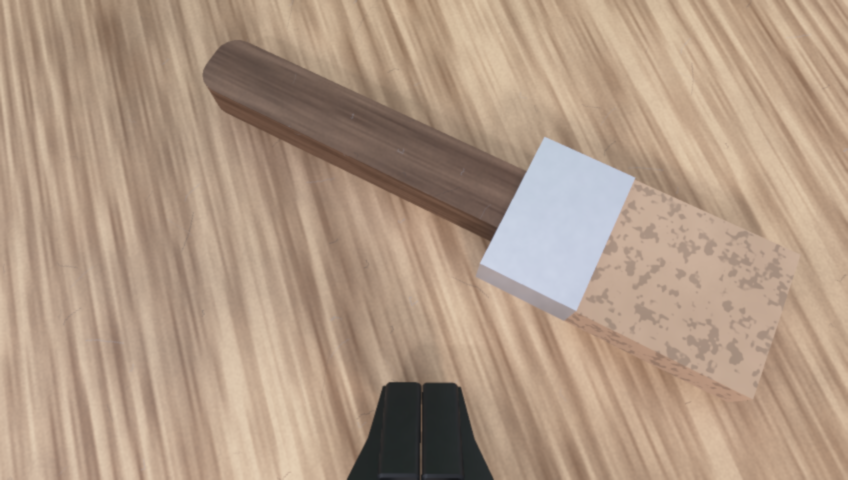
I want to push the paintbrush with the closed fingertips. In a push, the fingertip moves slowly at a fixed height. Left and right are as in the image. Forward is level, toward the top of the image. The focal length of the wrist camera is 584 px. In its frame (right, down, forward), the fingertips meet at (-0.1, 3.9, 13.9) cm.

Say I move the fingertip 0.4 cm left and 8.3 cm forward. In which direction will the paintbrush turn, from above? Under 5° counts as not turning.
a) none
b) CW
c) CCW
b
